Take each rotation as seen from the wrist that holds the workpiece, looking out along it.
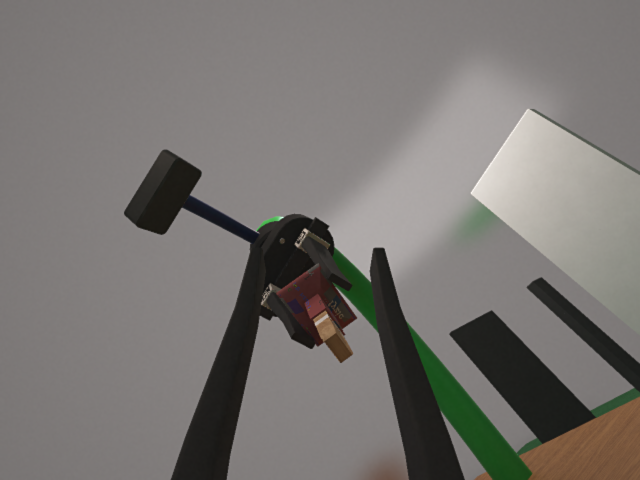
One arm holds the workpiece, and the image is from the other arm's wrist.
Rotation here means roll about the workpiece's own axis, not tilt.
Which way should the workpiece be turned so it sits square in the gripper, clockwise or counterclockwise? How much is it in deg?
clockwise, 22°

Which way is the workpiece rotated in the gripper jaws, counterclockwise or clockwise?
counterclockwise
